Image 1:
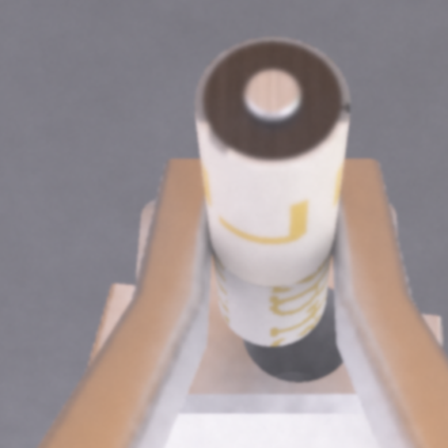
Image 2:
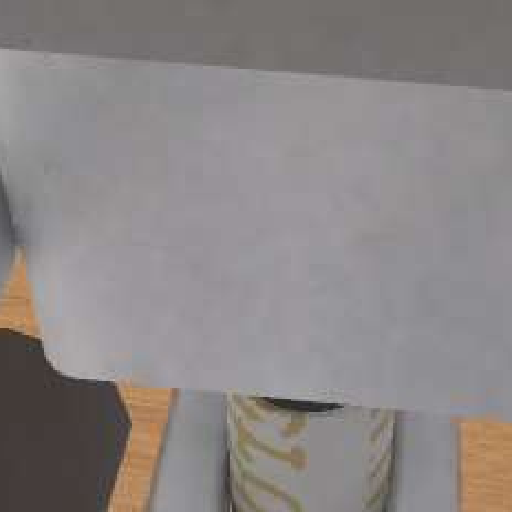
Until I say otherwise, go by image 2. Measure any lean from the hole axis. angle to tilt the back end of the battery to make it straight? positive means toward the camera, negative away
-6°

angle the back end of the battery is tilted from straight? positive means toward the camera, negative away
+6°

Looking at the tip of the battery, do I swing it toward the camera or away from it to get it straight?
Toward

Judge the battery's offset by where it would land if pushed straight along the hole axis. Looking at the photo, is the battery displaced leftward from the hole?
No

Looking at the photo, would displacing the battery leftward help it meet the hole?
Yes
